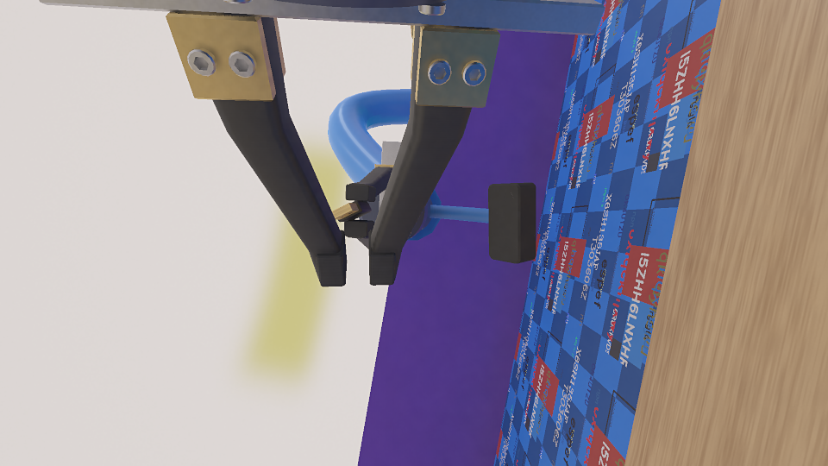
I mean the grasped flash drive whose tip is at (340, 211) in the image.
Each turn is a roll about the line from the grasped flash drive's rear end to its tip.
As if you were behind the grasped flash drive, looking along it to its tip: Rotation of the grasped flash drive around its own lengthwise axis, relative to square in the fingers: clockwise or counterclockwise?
clockwise
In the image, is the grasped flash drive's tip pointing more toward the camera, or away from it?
toward
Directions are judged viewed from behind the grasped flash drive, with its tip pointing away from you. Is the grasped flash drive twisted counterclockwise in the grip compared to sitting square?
no
